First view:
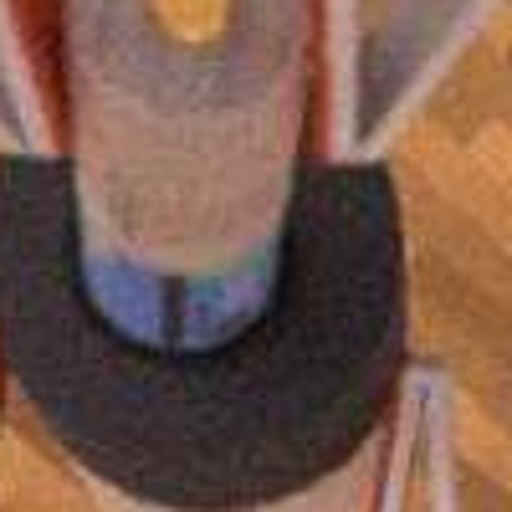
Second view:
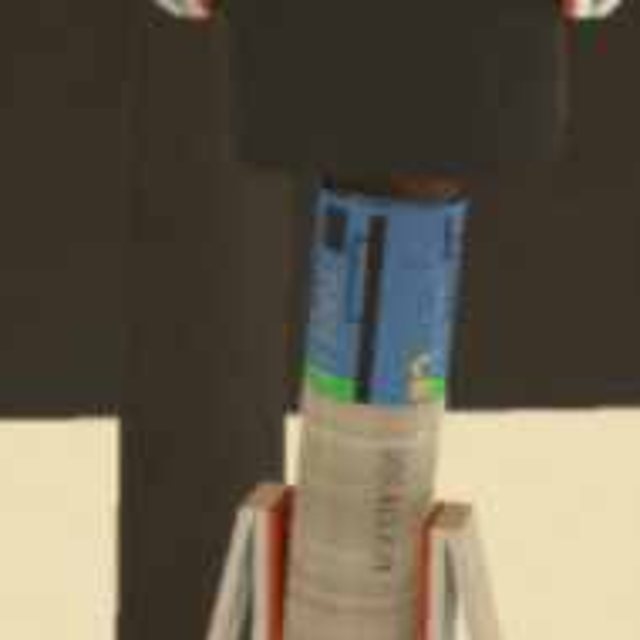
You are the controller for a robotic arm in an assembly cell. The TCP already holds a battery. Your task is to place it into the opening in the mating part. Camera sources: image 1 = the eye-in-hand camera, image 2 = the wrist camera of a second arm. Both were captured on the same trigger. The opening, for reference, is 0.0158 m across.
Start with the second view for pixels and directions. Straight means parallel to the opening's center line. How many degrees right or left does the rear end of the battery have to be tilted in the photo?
6.2° right.

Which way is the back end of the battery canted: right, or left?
It's canted left.

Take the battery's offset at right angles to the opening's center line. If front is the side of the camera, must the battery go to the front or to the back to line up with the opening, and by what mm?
To the back, 2 mm.

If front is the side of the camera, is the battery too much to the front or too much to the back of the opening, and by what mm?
Too much to the front, 2 mm.

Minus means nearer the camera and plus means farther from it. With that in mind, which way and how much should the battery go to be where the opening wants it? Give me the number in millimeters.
+2 mm

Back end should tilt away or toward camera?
toward
